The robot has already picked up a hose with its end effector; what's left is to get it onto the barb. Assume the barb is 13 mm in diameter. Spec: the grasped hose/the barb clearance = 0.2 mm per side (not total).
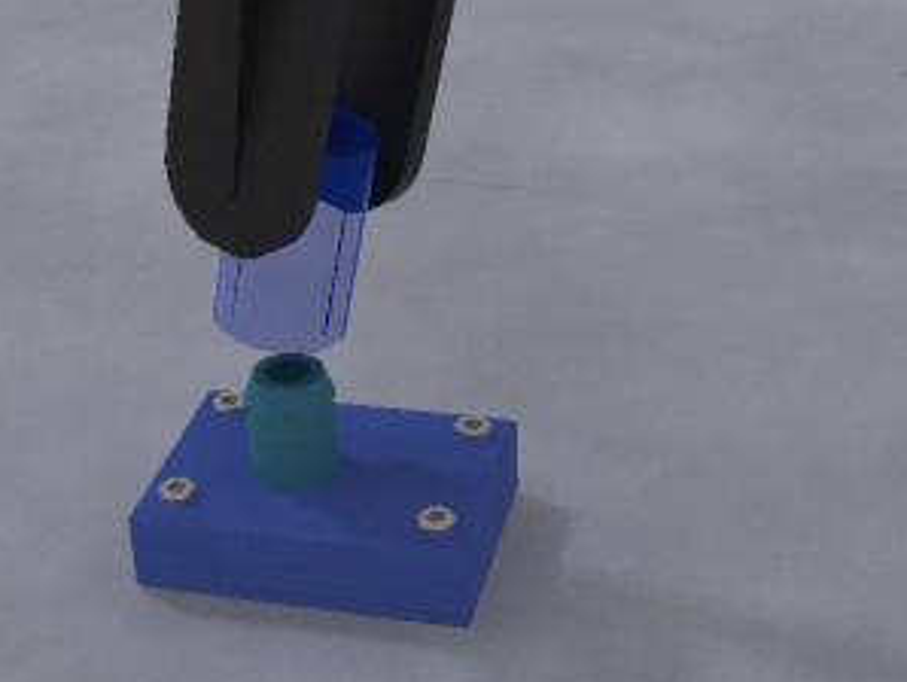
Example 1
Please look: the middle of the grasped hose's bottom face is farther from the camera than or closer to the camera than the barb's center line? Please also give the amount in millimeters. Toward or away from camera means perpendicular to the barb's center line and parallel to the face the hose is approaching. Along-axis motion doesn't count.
3 mm farther

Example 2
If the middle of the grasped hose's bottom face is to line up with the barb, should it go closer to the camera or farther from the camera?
closer

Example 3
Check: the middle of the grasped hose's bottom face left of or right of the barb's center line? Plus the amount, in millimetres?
1 mm left

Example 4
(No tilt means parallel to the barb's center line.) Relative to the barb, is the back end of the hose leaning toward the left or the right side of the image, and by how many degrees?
Toward the right side, 12 degrees

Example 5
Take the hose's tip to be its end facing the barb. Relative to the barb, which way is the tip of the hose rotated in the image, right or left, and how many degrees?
Left, 12 degrees
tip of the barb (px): (287, 370)
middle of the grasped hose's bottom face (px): (279, 320)
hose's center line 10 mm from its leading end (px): (289, 257)
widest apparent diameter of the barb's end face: 73 px
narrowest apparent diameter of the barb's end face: 37 px
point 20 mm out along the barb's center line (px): (277, 242)
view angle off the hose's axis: 61 degrees
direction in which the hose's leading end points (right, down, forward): [-0.14, 0.86, 0.50]
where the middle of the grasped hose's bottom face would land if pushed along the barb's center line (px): (283, 361)
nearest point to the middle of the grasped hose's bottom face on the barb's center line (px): (284, 330)
